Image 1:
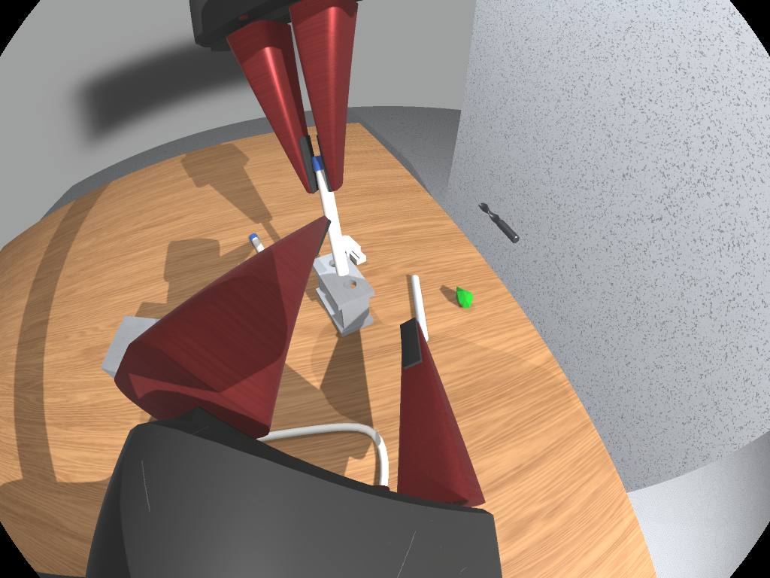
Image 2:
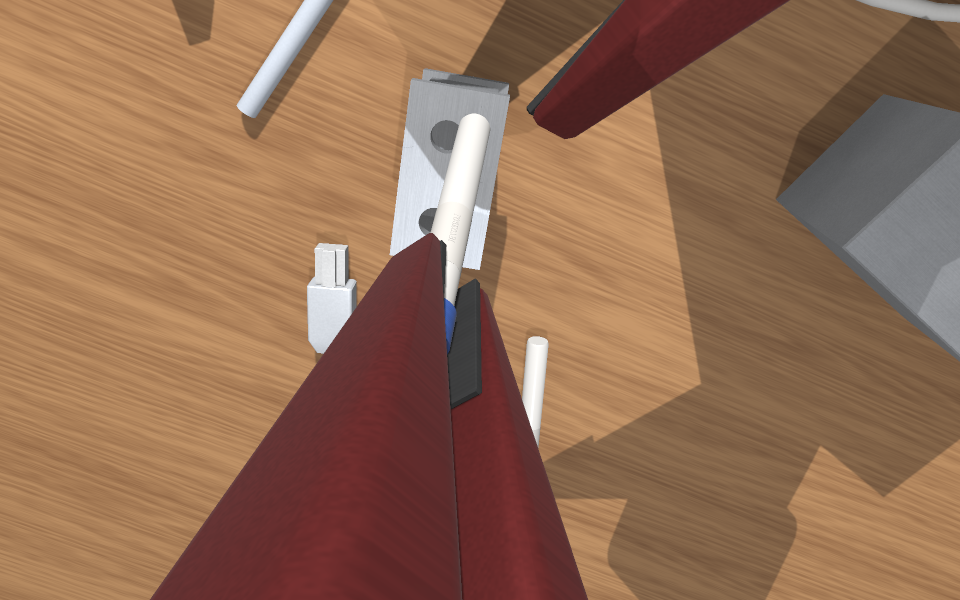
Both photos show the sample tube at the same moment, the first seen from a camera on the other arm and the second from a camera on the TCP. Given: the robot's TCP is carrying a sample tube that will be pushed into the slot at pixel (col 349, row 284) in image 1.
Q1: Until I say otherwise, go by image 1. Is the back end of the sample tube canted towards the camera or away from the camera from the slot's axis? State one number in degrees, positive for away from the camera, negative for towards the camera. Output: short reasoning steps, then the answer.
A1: If it were straight, the sample tube would be seen about 46° from end-on
It's seen about 69° from end-on
Its back end leans 69 - 46 = 23° away from the camera, so its tip points towards the camera
Answer: 23
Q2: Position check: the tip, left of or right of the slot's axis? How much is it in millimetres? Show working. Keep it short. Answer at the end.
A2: Tip at [343, 273], slot at [349, 284]
Gap along the axis ≈ 22.7 mm
Pushed straight in, it lands at [344, 295]
Its miss has a component of 5.9 px left
Scale that way ≈ 1.31 px/mm
Offset = 5.9 / 1.31 = 4.5 mm
Answer: 4.5 mm left
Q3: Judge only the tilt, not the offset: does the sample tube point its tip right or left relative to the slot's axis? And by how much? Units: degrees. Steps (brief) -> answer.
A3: Tip at [343, 273]
50 mm back along its center line: [328, 202]
If it were straight, that would be at [338, 211]
The difference has a component of 11.0 px left
At about 1.64 px/mm, that's 11.0 / 1.64 = 6.7 mm
Its back end leans asin(6.7 / 50) = 8° that way, so its tip points right
Answer: 8° right
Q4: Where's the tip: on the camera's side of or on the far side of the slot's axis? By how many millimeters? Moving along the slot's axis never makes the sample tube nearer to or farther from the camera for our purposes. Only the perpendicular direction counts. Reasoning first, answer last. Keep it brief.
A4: Tip at [343, 273], slot at [349, 284]
Gap along the axis ≈ 22.7 mm
Pushed straight in, it lands at [344, 295]
Its miss has a component of 10.7 px towards the camera
Scale that way ≈ 0.96 px/mm
Offset = 10.7 / 0.96 = 11.1 mm
Answer: 11.1 mm to the camera's side
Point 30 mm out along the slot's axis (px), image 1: [348, 254]
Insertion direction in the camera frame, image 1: [-0.05, 0.68, 0.73]
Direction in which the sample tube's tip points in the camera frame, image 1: [0.14, 0.89, 0.43]
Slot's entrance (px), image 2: [446, 137]
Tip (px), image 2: [475, 126]
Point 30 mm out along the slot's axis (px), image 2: [438, 155]
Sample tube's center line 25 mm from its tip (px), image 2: [462, 179]
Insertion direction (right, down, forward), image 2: [0.03, -0.38, 0.92]
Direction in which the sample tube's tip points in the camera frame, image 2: [0.12, -0.72, 0.69]
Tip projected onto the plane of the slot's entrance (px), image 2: [477, 114]
